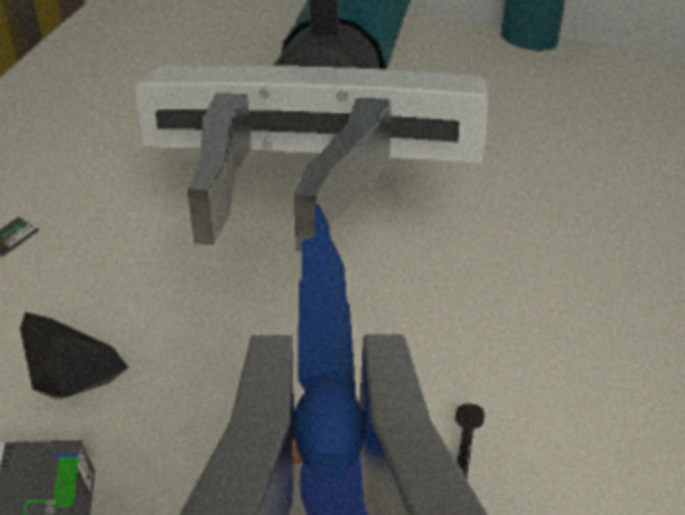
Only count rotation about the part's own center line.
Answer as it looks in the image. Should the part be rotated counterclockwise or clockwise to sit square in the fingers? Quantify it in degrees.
Clockwise, 22.3 degrees
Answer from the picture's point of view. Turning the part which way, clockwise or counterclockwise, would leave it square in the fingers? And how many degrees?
Clockwise, 22.3 degrees
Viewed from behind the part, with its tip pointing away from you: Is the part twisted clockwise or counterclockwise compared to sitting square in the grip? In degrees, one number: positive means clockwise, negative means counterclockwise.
-22.3
